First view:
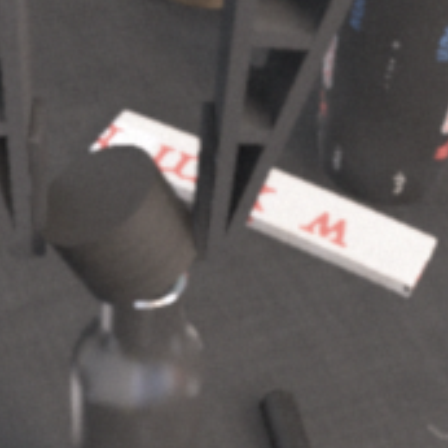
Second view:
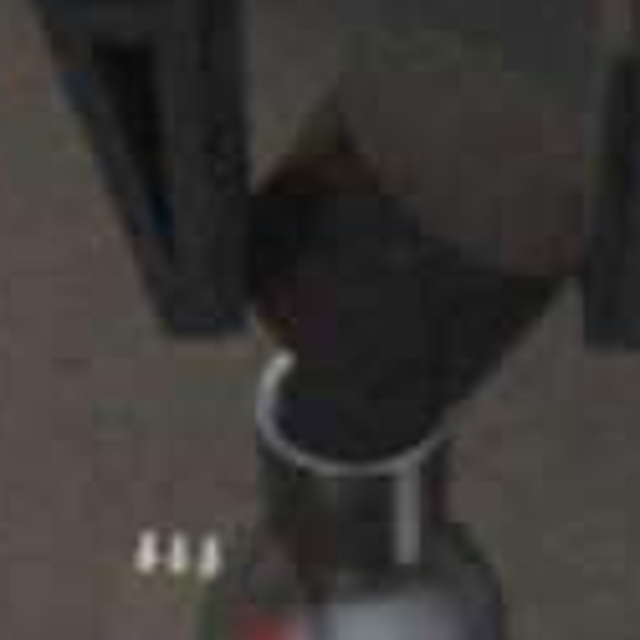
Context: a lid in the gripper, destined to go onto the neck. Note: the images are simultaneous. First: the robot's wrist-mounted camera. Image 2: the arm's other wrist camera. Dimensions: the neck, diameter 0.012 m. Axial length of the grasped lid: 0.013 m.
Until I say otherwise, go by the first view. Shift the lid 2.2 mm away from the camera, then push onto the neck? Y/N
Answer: No. Swing the lid's rear end 29° right, pivoting on its bottom. Then make that move, and guide it straight on.
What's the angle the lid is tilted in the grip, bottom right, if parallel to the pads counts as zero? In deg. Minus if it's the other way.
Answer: 29
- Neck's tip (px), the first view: (144, 271)
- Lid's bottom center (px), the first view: (142, 255)
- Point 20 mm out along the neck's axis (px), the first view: (149, 166)
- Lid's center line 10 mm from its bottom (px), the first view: (106, 207)
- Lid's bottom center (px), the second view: (361, 300)
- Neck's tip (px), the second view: (354, 397)
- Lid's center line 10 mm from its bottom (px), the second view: (449, 186)
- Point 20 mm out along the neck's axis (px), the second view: (354, 126)
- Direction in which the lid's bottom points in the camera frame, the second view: [-0.50, 0.44, 0.74]
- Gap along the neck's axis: 5.7 mm
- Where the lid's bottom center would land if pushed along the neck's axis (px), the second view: (361, 371)
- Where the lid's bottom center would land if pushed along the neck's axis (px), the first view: (141, 283)
